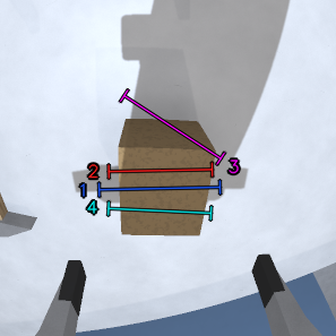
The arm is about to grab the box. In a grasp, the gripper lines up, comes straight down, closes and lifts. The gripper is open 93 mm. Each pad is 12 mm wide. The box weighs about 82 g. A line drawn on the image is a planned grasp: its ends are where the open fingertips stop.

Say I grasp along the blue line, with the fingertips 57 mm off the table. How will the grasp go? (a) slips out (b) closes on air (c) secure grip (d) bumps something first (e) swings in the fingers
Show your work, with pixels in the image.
Open fingertips: (99, 189) and (220, 187)
Way in: clear.
The fingers overlap it by 10 mm from their tips.
Width at the pads: 64 mm
Once gripped, the pads press on it head-on.
Weight: about 82 g
Center of mass: (161, 174), 2 mm horizontally from the middle of where it's gripped
The pads can hold that.
Answer: c
